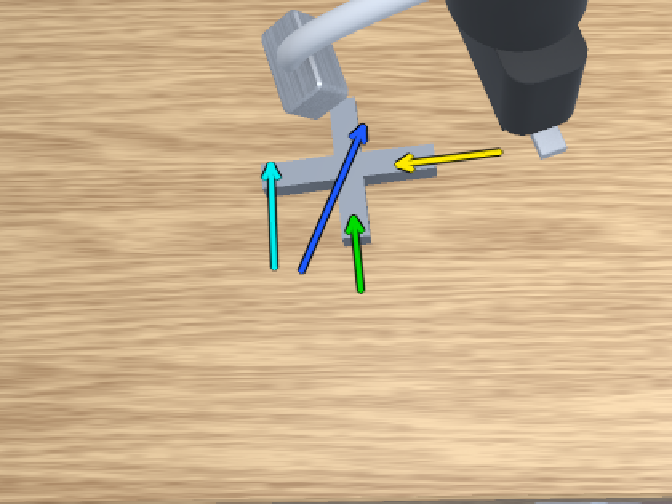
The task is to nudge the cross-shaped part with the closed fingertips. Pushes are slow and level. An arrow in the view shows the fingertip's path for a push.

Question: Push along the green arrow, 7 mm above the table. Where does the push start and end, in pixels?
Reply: From (360, 290) to (353, 218)

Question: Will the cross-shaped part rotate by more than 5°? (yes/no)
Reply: no
